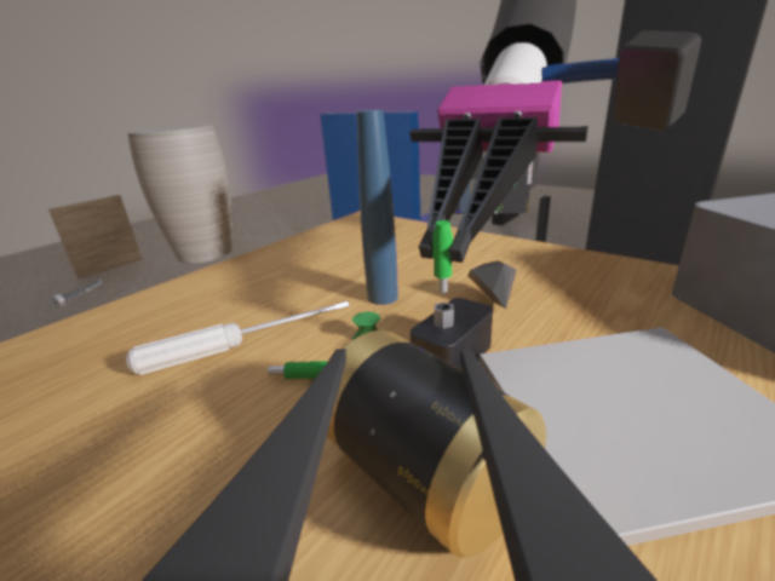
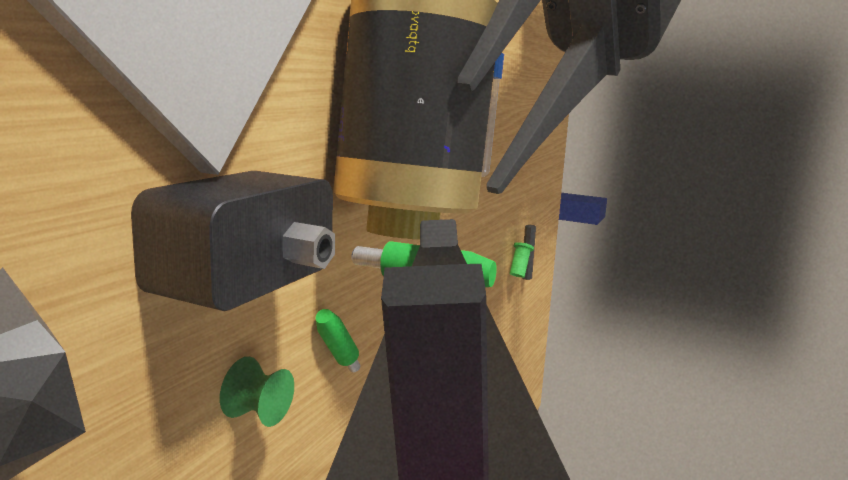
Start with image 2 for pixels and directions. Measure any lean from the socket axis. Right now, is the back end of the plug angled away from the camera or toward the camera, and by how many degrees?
Away from the camera, 2 degrees
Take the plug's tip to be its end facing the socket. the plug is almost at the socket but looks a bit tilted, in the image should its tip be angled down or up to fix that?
its tip should be angled up.
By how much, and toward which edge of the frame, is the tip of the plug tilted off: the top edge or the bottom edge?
2° toward the bottom edge
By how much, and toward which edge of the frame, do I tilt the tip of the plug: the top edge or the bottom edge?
2° toward the top edge
